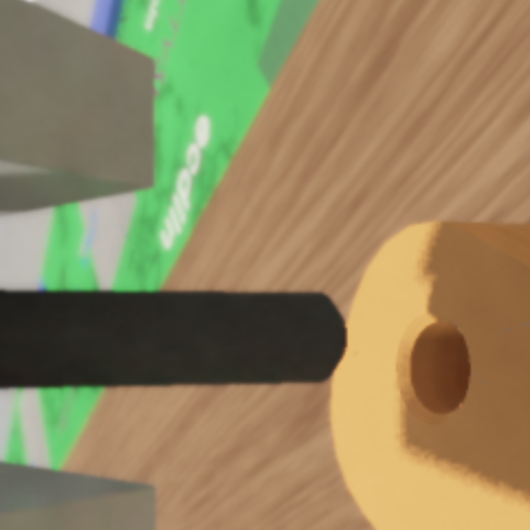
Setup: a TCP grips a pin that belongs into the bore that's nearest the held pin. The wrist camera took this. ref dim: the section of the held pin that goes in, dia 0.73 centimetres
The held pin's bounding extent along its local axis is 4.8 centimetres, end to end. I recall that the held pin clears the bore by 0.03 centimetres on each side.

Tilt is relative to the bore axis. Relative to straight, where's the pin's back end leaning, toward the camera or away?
It's leaning toward the camera.

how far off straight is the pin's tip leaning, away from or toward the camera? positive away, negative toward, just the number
+2°

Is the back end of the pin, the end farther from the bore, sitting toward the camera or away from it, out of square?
Toward the camera

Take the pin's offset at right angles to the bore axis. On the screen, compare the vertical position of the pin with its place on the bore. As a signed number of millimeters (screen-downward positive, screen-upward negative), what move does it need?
+2.6 mm

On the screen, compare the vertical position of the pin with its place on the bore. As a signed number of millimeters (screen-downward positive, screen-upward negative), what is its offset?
-2.6 mm

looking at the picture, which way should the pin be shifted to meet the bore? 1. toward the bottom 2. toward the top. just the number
1

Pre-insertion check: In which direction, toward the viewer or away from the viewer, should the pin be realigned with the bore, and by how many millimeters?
Away from the viewer, 1.3 mm
